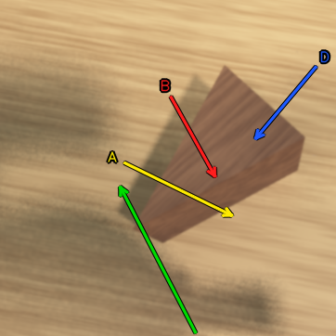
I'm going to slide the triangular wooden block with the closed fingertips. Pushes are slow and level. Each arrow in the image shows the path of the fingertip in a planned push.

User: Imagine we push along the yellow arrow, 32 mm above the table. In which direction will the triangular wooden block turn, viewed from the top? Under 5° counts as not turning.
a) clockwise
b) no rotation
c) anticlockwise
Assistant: c
